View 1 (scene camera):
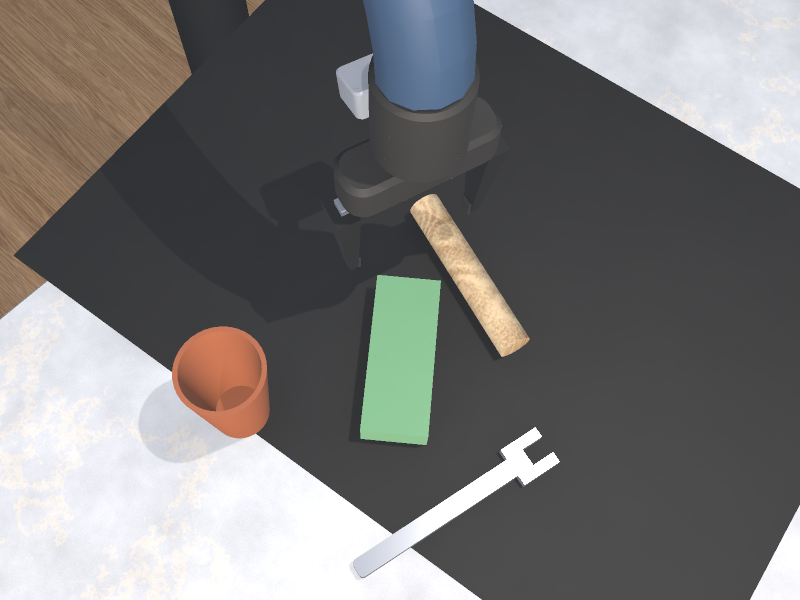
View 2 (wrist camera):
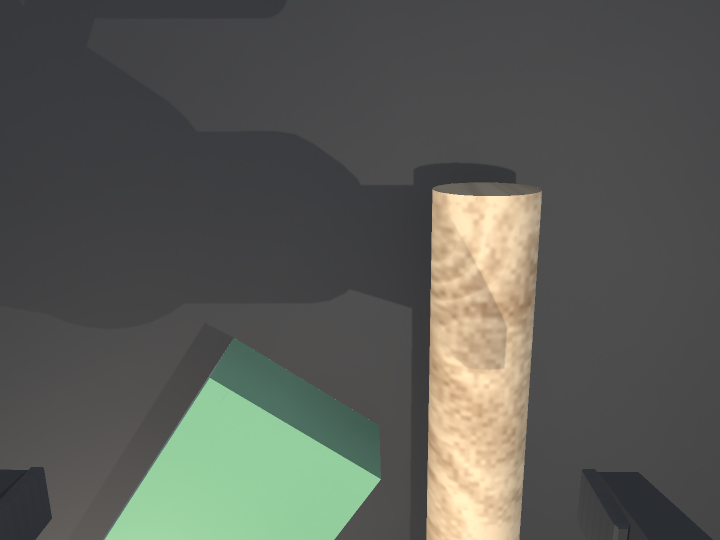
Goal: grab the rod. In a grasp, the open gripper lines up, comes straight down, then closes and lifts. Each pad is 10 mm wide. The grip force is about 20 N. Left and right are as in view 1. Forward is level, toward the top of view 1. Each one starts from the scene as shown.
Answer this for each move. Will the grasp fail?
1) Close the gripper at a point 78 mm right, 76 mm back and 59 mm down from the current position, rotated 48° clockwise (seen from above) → Yes.
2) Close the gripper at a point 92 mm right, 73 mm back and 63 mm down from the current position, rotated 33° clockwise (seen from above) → Yes.
